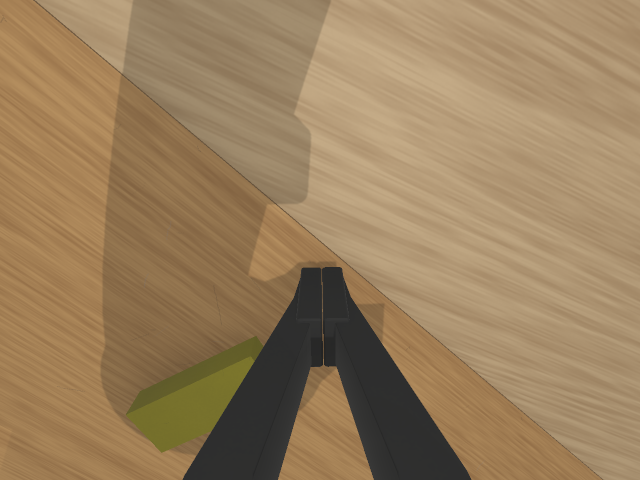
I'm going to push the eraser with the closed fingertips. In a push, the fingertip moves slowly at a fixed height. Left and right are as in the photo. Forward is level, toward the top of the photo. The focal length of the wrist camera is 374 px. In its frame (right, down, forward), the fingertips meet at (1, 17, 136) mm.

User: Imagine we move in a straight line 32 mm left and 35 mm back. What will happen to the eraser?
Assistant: It slides along with almost no turn.
